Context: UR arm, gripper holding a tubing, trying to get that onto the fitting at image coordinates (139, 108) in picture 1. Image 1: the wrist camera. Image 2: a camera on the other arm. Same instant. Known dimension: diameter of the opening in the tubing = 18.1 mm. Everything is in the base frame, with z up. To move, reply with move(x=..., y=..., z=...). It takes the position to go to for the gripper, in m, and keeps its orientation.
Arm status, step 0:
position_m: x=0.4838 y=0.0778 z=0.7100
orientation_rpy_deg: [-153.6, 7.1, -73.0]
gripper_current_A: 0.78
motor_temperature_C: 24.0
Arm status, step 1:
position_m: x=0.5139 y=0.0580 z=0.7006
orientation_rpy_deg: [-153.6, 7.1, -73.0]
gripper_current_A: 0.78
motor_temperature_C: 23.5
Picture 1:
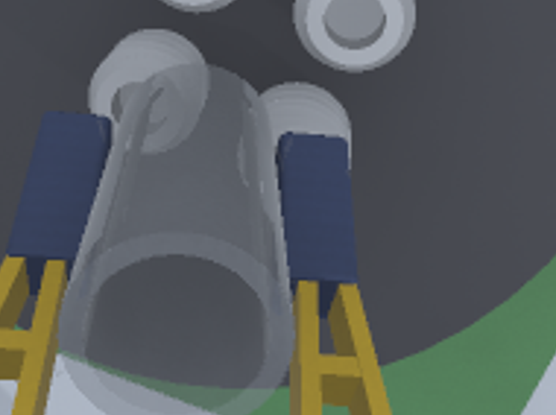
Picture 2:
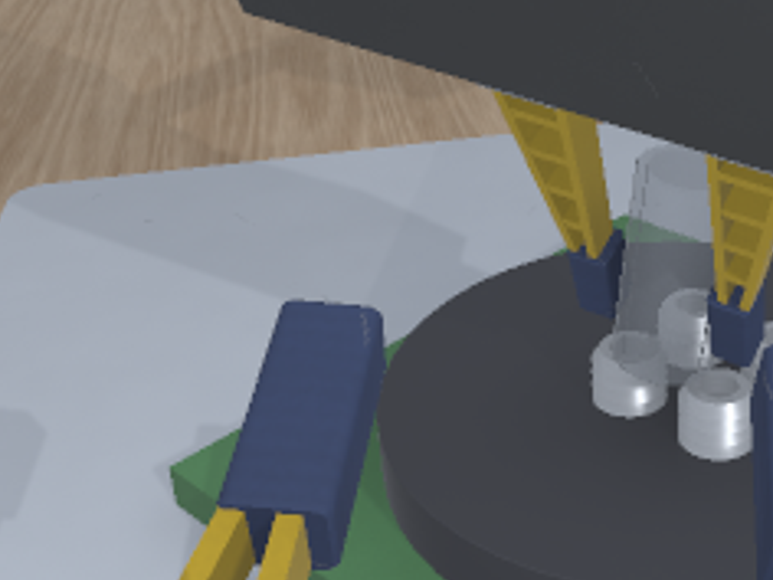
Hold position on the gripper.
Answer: move(x=0.5139, y=0.0580, z=0.7006)
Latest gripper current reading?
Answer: 0.78 A
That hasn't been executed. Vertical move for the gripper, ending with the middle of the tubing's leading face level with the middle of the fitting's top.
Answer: move(x=0.5139, y=0.0580, z=0.6991)
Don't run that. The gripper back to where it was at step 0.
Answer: move(x=0.4838, y=0.0778, z=0.7100)
